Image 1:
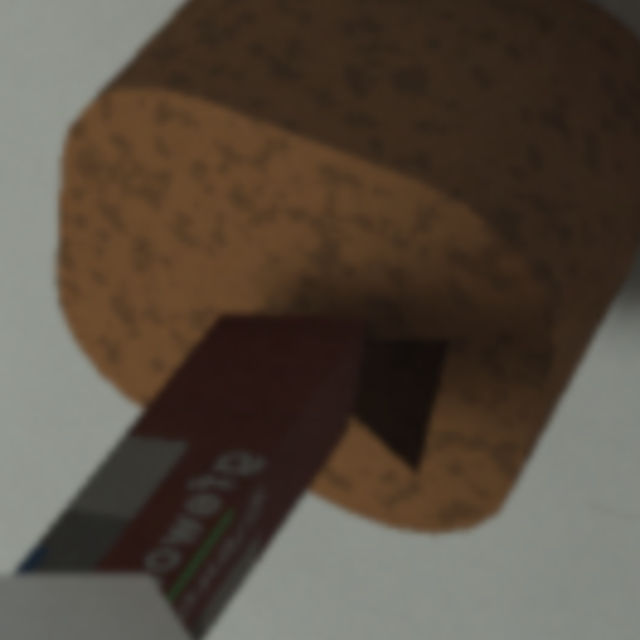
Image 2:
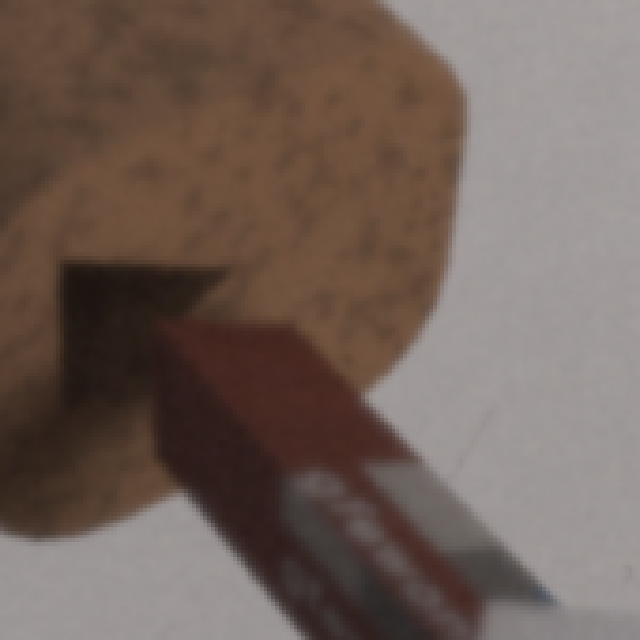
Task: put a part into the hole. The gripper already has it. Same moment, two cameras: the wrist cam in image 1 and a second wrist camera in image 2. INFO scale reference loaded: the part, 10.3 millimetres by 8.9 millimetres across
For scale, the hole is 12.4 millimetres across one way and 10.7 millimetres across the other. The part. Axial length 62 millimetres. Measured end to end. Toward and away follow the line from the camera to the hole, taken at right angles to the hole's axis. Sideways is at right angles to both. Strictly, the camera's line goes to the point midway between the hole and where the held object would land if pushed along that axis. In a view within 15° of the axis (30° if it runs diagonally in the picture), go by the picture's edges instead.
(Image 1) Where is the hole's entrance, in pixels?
[376, 385]
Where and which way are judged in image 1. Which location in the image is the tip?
[311, 354]
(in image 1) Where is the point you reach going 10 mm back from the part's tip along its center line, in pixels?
[230, 463]
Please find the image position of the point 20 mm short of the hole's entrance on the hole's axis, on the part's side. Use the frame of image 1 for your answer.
[228, 616]
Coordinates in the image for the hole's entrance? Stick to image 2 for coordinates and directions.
[120, 317]
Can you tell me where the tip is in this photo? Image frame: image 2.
[200, 366]
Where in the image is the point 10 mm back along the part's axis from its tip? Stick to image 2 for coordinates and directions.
[309, 489]
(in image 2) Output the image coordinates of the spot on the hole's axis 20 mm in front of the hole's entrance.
[332, 593]
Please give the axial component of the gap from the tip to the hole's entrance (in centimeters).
0.27
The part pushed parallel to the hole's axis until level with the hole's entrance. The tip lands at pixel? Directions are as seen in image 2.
[175, 334]
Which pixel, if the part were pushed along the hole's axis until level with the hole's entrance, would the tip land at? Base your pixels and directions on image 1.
[329, 327]
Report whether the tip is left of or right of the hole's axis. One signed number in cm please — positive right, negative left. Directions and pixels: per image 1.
-0.40
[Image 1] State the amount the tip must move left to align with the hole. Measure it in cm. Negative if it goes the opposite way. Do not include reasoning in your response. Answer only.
-0.40
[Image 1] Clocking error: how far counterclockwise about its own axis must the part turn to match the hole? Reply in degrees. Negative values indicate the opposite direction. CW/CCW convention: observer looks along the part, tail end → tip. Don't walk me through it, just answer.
0.0
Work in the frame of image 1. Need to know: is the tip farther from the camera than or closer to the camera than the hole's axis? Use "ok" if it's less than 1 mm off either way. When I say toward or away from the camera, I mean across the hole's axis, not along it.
closer
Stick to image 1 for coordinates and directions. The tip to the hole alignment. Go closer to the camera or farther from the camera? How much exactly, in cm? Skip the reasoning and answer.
0.22 cm farther
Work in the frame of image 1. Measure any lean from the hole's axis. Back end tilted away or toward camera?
away
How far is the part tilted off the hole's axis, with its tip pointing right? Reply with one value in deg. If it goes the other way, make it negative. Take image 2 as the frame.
-2.5
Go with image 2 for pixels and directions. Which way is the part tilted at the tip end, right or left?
Left
